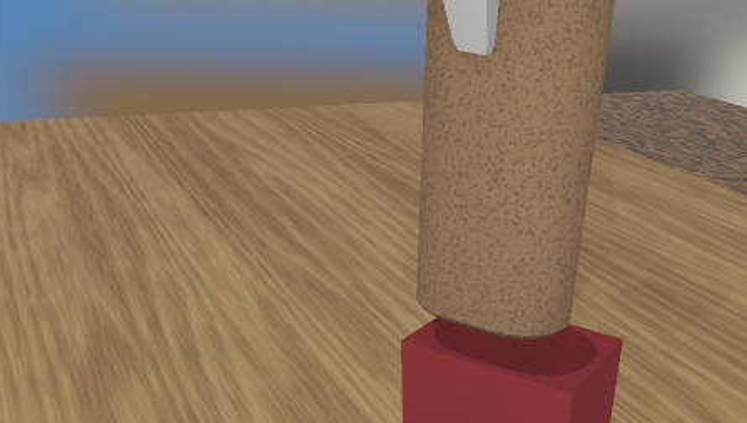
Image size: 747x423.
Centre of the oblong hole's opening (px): (514, 339)
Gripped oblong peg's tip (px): (492, 311)
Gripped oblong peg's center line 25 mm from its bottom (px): (501, 210)
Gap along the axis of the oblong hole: 2 mm
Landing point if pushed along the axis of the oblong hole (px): (491, 318)
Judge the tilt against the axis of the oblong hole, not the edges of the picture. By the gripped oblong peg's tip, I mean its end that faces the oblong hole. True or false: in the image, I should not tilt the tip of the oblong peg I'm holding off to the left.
True
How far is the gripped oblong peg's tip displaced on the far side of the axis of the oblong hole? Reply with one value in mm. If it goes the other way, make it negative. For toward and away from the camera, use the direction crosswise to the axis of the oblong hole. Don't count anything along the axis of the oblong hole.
11
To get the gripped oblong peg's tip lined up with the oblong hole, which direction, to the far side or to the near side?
Near side
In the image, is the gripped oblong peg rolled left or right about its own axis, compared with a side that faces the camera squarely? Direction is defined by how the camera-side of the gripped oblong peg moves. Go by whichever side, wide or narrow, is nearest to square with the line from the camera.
Left
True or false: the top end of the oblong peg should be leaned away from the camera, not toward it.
False
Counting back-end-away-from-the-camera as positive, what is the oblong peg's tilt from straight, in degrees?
4 degrees
